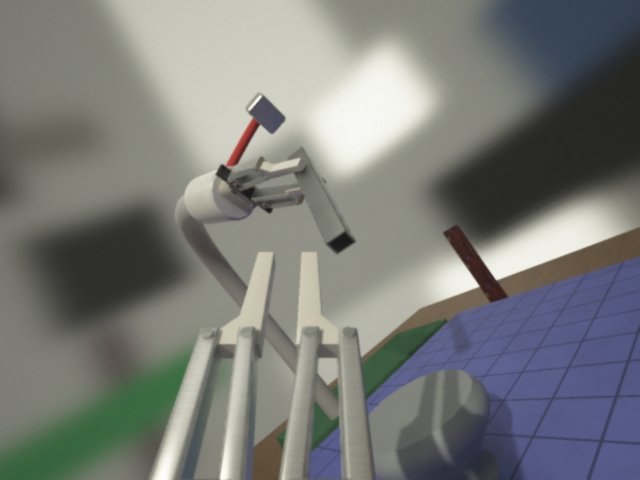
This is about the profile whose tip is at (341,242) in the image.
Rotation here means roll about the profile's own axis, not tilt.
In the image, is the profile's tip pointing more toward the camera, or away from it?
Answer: Toward
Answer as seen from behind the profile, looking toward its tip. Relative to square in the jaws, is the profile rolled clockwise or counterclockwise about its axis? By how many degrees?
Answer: Counterclockwise, 7°
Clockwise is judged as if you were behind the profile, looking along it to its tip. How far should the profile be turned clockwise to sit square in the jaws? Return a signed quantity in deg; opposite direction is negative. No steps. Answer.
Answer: +7
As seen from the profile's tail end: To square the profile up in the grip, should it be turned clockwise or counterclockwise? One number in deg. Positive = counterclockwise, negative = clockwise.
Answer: -7
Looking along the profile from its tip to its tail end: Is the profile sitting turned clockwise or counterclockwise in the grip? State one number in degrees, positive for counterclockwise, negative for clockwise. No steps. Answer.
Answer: -7
